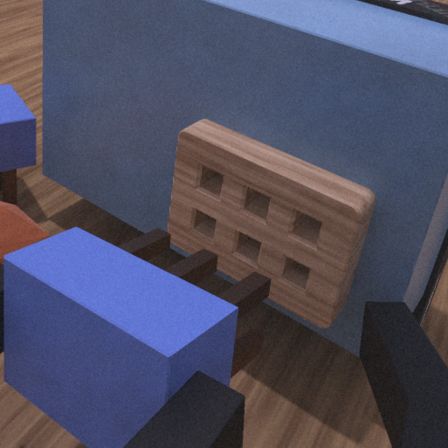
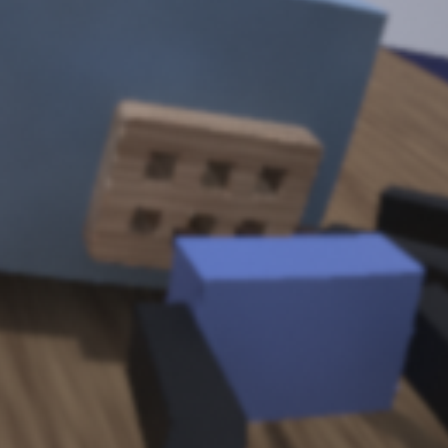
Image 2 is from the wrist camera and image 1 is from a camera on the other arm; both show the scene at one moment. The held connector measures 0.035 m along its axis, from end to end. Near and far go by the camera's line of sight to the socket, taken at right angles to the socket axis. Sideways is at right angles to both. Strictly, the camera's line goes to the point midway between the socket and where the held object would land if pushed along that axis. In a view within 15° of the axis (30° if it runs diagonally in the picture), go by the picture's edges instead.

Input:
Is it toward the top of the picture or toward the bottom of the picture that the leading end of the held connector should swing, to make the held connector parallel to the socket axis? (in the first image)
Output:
Up

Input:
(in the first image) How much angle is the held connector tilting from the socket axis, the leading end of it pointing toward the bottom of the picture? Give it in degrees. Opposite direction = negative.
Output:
+7

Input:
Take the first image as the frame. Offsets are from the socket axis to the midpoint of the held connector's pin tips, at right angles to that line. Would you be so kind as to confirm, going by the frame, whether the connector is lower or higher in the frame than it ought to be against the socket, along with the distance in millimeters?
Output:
Lower, 3 mm

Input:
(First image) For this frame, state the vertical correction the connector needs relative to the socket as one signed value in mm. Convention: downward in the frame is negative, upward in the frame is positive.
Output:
+3 mm

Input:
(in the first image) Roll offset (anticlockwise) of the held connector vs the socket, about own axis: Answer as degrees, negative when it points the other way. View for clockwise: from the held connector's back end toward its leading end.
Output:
+8

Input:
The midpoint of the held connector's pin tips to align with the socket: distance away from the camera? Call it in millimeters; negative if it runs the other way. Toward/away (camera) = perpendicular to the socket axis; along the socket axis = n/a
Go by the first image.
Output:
-3

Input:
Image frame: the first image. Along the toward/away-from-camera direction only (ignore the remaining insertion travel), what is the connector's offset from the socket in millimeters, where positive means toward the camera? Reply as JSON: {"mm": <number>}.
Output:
{"mm": -3}
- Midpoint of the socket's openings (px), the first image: [250, 227]
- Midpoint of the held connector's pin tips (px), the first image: [207, 286]
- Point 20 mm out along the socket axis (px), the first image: [197, 272]
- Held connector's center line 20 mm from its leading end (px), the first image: [138, 330]
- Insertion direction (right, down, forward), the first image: [0.59, -0.30, 0.74]
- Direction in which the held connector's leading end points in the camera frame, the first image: [0.62, -0.16, 0.76]
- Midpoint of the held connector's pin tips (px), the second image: [238, 265]
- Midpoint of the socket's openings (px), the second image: [209, 203]
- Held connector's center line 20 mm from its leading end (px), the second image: [274, 310]
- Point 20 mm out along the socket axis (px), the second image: [242, 251]
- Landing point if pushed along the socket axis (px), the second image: [210, 221]
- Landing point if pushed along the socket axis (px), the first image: [253, 245]
